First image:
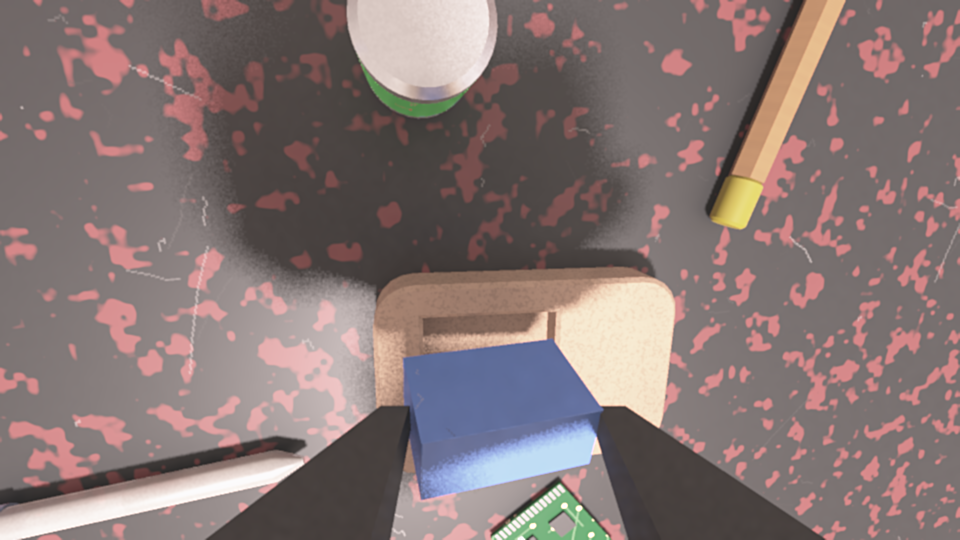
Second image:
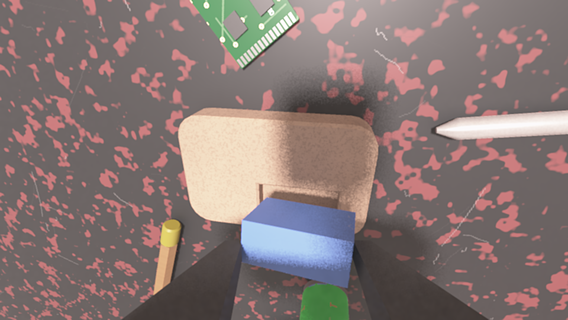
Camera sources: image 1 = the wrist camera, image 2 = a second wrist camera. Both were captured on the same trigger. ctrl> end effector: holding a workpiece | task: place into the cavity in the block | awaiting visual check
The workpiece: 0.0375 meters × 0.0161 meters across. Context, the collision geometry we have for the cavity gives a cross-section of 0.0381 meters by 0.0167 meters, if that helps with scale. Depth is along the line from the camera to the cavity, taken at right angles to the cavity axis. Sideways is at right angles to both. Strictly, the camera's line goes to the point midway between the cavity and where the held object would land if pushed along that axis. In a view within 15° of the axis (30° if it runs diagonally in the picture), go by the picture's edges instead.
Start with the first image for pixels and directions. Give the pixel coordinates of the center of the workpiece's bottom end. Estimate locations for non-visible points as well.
[479, 373]

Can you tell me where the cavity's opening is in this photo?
[491, 344]

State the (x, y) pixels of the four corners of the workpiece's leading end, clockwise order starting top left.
[402, 357], [552, 338], [543, 386], [403, 409]

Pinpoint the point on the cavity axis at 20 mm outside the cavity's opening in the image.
[508, 377]

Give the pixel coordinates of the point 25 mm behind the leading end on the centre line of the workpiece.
[513, 454]

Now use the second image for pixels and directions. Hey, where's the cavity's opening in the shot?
[297, 204]

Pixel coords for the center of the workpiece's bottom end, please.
[307, 222]

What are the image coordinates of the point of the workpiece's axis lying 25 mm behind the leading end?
[292, 253]

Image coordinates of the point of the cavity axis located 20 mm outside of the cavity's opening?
[291, 232]

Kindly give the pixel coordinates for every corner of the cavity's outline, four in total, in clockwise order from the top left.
[258, 185], [340, 193], [336, 223], [259, 213]

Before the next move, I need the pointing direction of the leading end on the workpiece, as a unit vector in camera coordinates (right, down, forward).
[0.28, -0.18, 0.94]

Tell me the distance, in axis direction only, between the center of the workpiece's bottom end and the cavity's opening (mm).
14 mm

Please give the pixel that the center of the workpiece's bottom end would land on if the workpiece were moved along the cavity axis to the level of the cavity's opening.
[310, 203]

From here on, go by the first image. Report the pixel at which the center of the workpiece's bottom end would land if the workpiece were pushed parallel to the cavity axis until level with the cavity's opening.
[470, 350]

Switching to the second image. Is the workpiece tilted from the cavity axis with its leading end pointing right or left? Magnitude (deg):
Right, 8°

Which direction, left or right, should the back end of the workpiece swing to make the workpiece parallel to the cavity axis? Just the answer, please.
Right

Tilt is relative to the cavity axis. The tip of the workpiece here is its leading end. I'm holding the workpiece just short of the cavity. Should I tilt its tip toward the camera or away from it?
Toward the camera.

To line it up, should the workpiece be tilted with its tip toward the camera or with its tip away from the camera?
Tilt it 14° with its tip toward the camera.

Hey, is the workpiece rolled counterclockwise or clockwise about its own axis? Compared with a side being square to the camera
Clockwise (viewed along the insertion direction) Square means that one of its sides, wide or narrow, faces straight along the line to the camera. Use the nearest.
Counterclockwise

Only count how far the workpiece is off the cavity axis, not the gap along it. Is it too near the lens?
Yes

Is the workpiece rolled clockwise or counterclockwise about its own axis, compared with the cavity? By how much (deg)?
0°

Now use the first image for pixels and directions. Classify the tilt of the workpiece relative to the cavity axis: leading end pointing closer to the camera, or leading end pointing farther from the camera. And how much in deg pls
Closer, 16°

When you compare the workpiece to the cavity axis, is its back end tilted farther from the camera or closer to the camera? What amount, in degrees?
Farther, 16°
